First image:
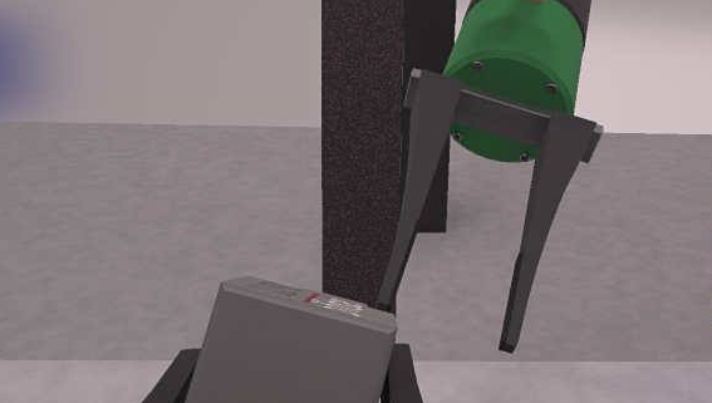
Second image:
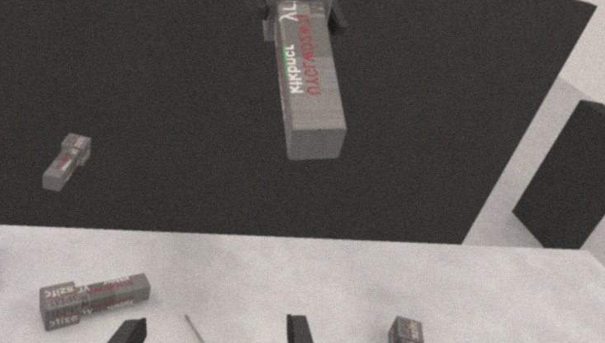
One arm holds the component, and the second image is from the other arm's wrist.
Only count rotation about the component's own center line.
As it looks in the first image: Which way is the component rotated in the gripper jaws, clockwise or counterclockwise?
Clockwise
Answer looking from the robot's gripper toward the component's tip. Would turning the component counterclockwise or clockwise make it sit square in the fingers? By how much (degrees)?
16 deg counterclockwise
